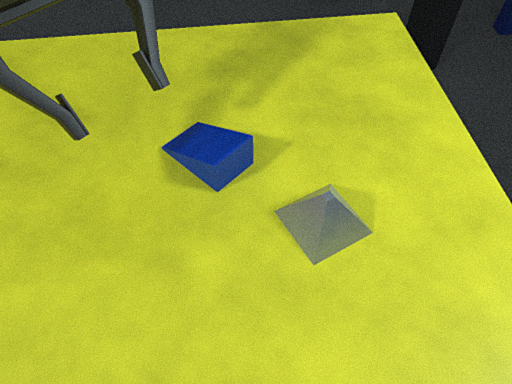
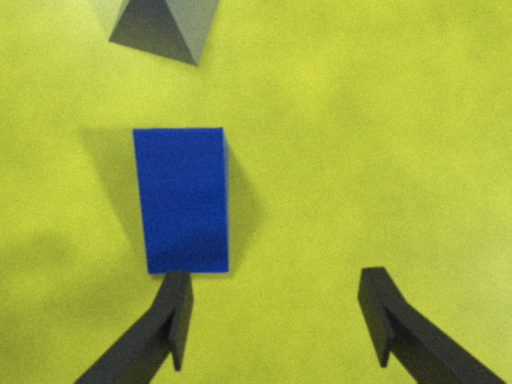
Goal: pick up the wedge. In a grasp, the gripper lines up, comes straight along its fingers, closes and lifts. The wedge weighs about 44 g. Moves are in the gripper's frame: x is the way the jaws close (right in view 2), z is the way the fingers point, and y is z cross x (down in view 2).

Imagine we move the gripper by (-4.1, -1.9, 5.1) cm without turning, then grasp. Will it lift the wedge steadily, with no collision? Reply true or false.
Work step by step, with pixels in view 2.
Open fingertips: (115, 178) and (247, 176)
Their height above the table: 2.7 cm
Way in: clear.
Between the pads: nothing. They close 0.3 cm short of it.
Answer: false

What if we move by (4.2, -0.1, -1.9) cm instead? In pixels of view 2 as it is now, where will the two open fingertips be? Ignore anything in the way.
(315, 321) and (504, 318)

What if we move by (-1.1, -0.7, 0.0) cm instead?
(159, 270) and (330, 267)

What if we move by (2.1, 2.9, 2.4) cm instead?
(251, 297) and (383, 295)

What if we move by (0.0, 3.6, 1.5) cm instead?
(204, 323) and (341, 321)

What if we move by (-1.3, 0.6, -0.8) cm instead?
(153, 314) and (326, 311)

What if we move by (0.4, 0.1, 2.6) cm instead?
(210, 245) and (352, 243)

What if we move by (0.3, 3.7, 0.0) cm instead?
(208, 354) and (355, 351)

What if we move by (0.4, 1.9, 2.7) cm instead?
(213, 274) and (347, 272)
